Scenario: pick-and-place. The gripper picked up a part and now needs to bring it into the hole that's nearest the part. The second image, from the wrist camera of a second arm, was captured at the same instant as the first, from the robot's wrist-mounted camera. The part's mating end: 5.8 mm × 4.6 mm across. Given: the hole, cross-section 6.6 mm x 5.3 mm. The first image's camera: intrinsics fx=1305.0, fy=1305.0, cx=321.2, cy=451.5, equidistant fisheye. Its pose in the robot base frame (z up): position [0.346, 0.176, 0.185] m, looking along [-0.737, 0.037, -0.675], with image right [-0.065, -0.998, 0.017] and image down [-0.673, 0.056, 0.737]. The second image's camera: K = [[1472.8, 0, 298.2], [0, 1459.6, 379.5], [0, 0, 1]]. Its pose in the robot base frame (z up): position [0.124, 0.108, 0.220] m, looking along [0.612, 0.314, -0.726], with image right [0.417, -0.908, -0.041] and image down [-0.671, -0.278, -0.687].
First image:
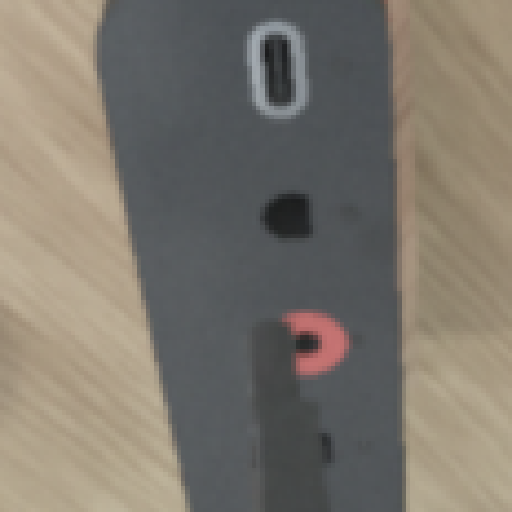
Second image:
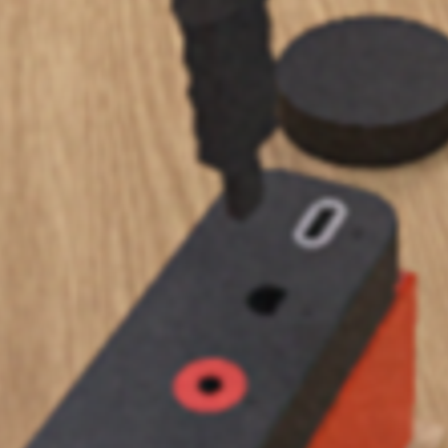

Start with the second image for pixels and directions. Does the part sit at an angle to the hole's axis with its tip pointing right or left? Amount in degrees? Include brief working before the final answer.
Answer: Tip at (244, 207)
30 mm back along its center line: (227, 39)
If it were straight, that would be at (228, 18)
The difference has a component of 2.5 px left
At about 8.27 px/mm, that's 2.5 / 8.27 = 0.3 mm
Its tail end leans asin(0.3 / 30) = 1° that way, so its tip points right
Answer: right, 1°
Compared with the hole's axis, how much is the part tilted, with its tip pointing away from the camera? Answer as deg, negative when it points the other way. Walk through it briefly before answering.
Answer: If it were straight, the part would be seen about 50° from end-on
It's seen about 43° from end-on
Its tail end leans 50 - 43 = 7° towards the camera, so its tip points away from the camera
Answer: 7
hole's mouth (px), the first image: (292, 218)
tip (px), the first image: (274, 337)
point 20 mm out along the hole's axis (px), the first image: (292, 343)
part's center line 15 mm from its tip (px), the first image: (284, 461)
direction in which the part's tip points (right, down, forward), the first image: [-0.08, -0.81, 0.58]
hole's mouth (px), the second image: (268, 299)
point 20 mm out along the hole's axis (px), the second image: (259, 193)
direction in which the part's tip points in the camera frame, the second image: [0.04, 0.58, 0.81]
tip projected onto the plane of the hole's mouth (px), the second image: (253, 301)
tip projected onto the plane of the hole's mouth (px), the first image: (276, 226)
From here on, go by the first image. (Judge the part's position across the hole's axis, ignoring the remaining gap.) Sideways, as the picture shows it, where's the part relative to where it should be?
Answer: Too far left
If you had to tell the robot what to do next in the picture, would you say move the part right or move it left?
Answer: I'd say move it right.
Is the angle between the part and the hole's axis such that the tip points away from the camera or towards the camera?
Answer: towards
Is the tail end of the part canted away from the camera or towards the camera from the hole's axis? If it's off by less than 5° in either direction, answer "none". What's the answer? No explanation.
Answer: away
